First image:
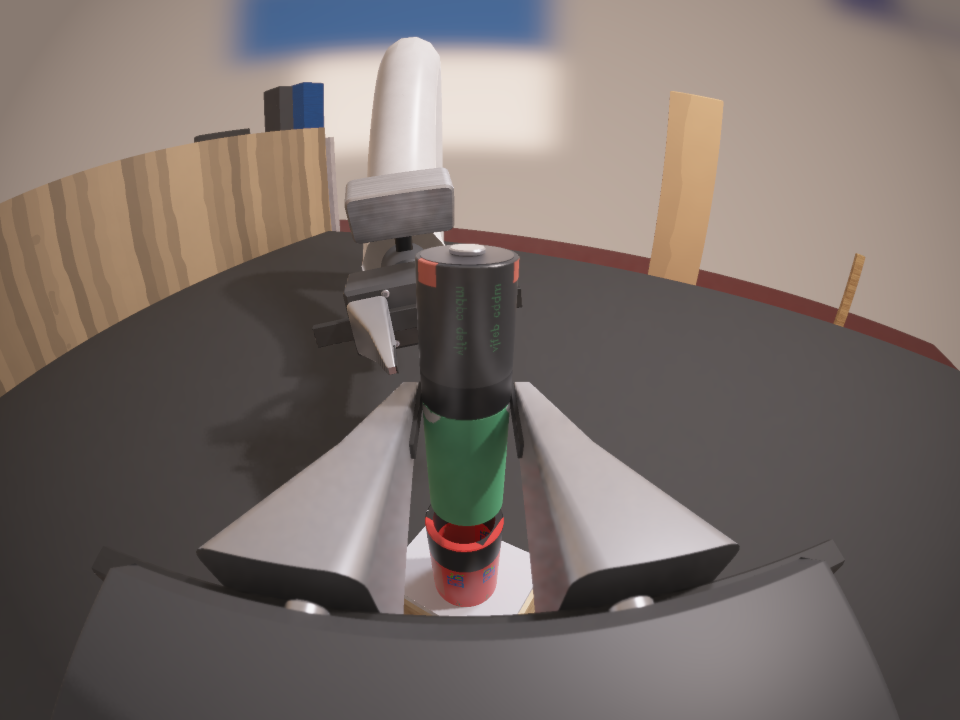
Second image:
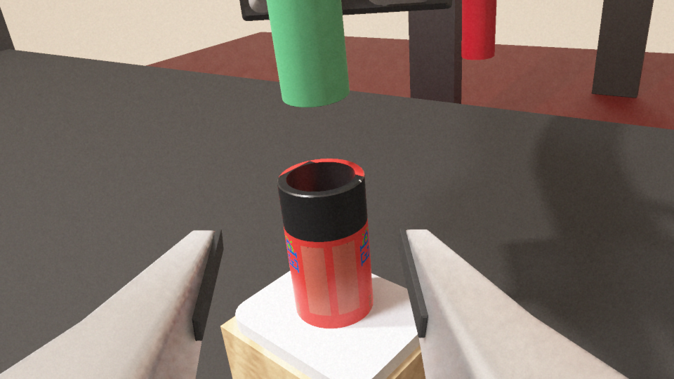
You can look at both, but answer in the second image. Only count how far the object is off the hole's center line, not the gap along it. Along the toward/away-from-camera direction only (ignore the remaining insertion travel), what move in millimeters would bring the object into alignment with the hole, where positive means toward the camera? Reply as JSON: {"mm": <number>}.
{"mm": 9}
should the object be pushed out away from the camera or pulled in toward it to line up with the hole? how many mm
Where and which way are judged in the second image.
pulled in toward the camera, 9 mm
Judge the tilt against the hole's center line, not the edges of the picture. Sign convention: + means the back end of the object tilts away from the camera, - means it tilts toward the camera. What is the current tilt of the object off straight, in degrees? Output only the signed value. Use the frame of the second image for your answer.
-3
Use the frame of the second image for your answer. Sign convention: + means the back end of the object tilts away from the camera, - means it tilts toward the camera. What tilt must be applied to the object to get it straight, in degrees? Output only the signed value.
+3
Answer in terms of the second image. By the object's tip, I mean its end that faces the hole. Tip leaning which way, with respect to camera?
Away from the camera.
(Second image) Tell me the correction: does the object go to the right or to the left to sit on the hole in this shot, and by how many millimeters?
To the left, 1 millimeter
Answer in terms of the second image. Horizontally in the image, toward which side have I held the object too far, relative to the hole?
The right.
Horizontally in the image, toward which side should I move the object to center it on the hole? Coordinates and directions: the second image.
The left.
